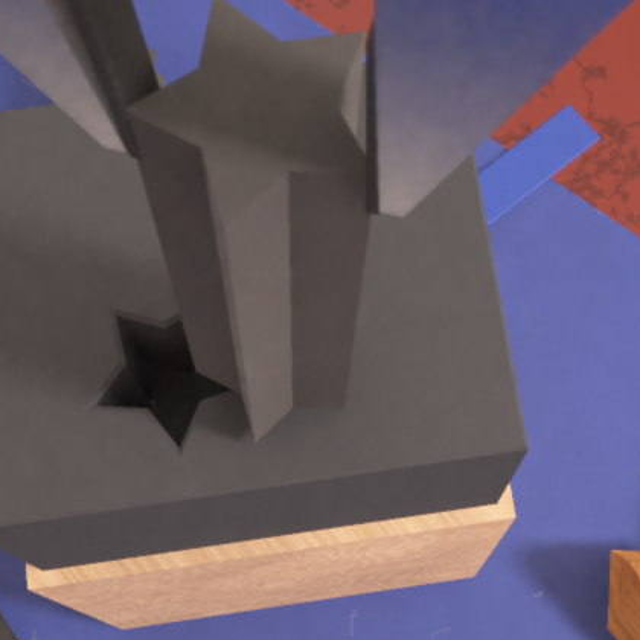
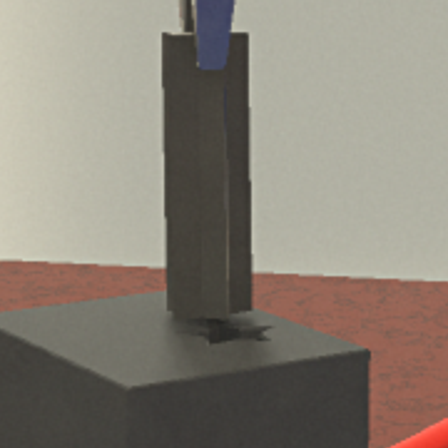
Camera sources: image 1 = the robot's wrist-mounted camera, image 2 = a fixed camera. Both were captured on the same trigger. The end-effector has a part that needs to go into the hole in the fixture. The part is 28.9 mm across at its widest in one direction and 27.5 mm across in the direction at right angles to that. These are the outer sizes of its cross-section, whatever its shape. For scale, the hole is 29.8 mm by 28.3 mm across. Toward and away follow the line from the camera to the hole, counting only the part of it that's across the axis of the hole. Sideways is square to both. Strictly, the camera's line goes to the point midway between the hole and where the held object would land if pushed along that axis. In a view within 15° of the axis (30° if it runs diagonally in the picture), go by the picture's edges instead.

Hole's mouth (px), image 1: (169, 368)
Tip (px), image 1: (276, 368)
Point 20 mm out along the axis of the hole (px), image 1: (149, 333)
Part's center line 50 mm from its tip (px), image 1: (270, 260)
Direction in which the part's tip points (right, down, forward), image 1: [-0.06, 0.21, 0.98]
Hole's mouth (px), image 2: (230, 332)
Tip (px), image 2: (207, 313)
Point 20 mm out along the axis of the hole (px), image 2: (230, 271)
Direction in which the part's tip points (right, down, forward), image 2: [0.01, 1.00, 0.05]
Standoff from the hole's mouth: 1.9 mm
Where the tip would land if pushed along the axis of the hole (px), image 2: (207, 318)
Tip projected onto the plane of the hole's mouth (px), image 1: (277, 371)
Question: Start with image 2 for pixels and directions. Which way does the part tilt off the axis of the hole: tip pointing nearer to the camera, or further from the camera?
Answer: Nearer
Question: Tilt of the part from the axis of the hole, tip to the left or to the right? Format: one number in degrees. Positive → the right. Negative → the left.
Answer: 1
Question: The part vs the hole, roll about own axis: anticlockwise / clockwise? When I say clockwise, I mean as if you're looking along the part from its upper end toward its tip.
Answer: Clockwise
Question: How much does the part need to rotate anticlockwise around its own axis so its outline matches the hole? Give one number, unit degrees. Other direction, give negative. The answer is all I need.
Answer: 23
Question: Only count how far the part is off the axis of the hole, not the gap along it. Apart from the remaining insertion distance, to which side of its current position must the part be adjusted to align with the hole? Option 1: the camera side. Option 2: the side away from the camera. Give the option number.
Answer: 1
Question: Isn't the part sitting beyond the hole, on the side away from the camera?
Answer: Yes
